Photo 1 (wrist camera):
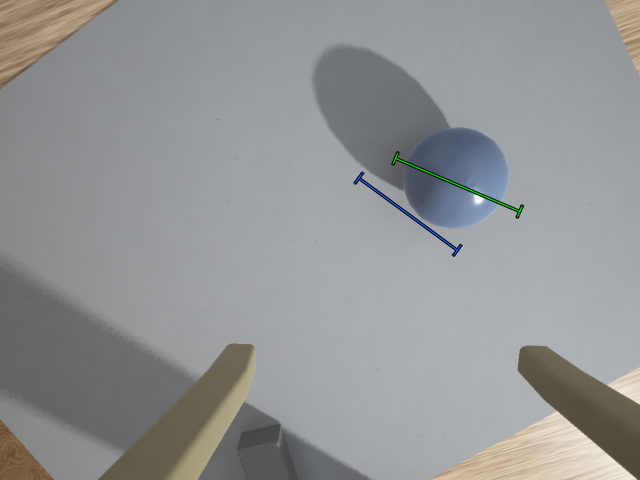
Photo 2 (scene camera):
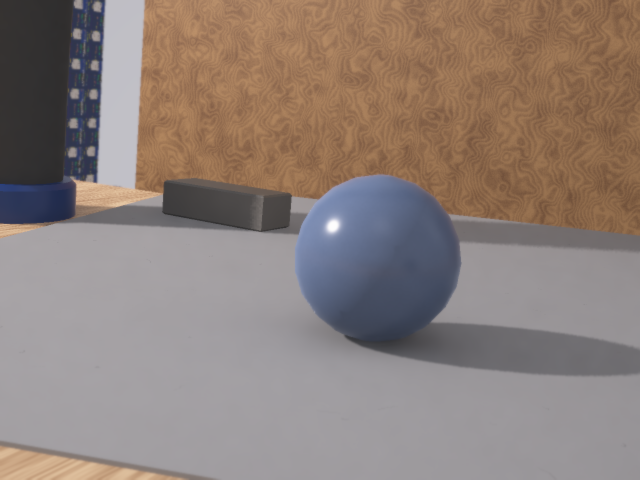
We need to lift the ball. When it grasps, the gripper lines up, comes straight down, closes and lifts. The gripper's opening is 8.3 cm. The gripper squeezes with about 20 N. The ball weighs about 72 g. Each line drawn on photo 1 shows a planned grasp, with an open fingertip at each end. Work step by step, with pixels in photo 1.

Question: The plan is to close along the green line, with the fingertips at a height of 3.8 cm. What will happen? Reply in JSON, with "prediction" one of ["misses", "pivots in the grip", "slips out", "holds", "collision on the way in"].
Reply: Open fingertips: (395, 158) and (519, 211)
Way in: clear.
The fingers overlap it by 2.4 cm from their tips.
Width at the pads: 5.9 cm
Once gripped, the pads press on it about 10° from head-on.
Weight: about 72 g
Center of mass: (453, 178), 0.3 cm horizontally from the middle of where it's gripped
The pads can hold that.
Answer: {"prediction": "holds"}
